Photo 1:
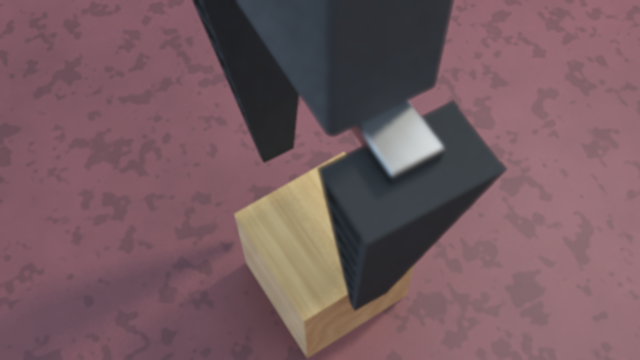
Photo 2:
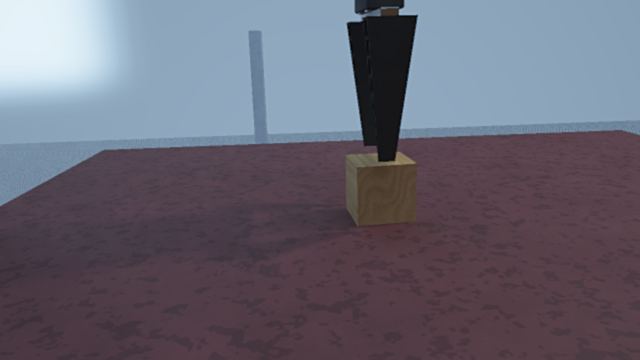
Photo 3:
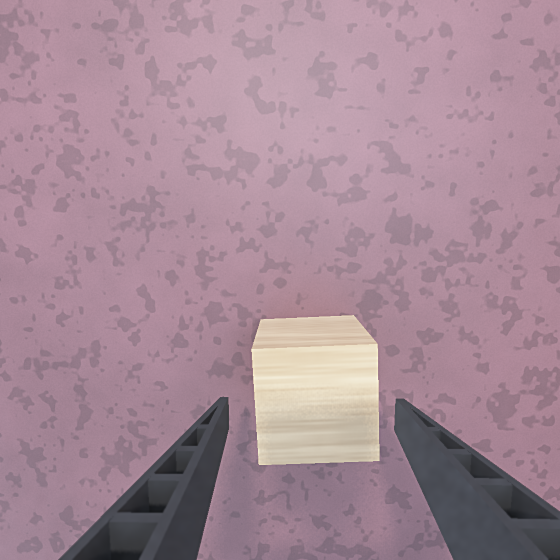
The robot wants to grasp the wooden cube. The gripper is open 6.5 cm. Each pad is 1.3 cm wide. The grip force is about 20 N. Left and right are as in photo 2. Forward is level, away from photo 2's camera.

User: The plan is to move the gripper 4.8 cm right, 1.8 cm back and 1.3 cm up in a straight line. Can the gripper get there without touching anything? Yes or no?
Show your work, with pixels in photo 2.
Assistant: Path of the gripper's tip: [378, 152] to [438, 140]
Height above the table: 5.5 cm to 6.7 cm
Nothing is in the way.
Answer: Yes
